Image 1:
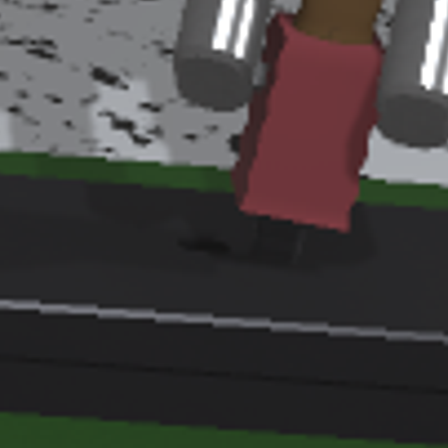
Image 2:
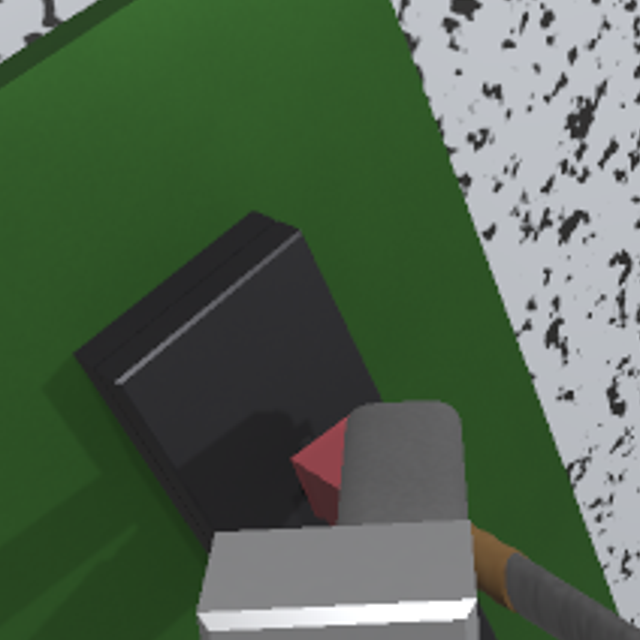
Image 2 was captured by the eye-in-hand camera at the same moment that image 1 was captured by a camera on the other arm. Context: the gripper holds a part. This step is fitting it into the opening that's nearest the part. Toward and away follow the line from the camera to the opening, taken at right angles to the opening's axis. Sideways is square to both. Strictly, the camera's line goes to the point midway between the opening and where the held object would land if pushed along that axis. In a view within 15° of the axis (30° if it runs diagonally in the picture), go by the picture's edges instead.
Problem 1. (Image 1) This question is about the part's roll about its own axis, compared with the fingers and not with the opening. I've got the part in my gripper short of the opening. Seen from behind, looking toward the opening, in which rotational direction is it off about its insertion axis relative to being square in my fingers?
Counter-clockwise
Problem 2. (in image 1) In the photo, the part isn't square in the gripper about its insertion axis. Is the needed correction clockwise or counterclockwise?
Clockwise
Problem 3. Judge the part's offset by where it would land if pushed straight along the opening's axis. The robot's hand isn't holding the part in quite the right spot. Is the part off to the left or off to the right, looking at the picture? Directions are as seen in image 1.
It's off to the right.
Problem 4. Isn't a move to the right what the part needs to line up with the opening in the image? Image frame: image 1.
No
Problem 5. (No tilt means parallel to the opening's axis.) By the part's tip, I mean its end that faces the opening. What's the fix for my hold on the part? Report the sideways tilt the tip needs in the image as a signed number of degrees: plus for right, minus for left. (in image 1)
4°
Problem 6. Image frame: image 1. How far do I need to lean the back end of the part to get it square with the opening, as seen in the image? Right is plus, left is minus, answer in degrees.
-4°
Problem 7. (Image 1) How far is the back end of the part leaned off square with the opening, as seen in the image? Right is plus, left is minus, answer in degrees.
4°
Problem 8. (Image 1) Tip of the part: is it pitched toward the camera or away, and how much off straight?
Toward, 3°
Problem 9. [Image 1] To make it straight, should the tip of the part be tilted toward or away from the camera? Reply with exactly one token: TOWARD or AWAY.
AWAY
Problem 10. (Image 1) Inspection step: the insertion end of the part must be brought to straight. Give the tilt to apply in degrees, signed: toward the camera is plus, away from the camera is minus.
-3°
